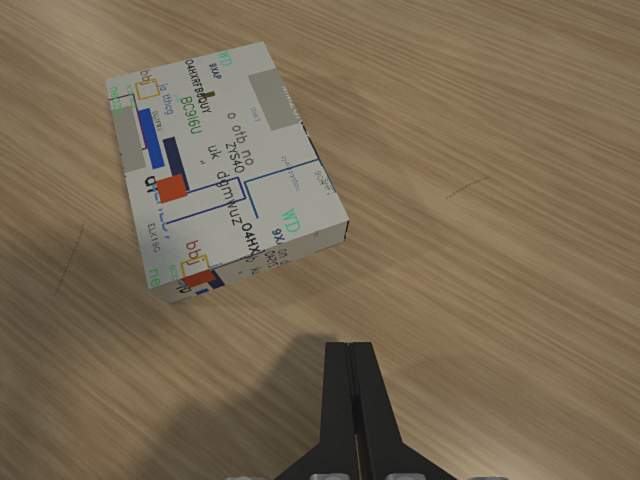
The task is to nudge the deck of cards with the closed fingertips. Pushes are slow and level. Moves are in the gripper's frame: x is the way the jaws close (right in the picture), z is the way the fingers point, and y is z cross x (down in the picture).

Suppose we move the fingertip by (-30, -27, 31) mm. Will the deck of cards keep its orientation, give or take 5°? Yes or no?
Yes
